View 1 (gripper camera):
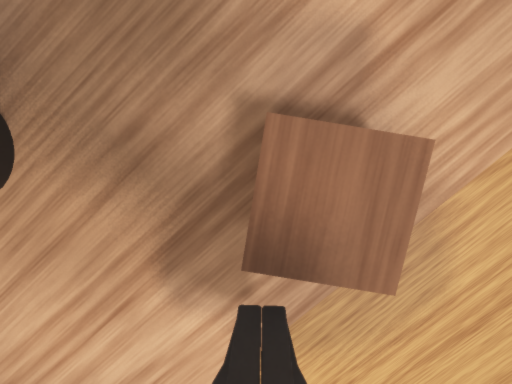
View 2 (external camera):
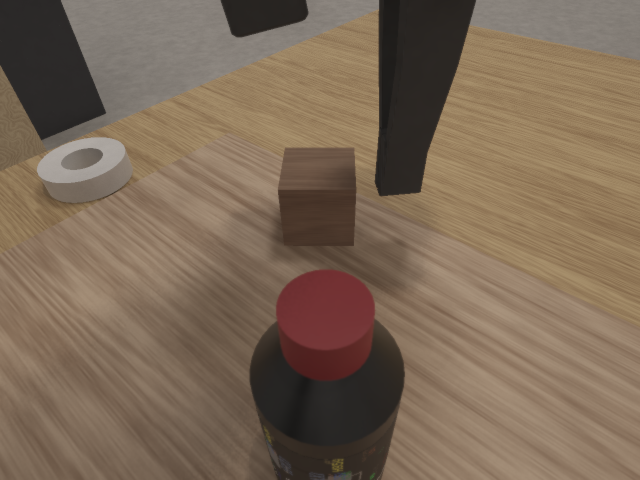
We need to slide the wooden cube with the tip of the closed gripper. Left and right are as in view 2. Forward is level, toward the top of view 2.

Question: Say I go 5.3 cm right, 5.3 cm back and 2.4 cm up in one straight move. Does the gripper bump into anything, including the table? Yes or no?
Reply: No
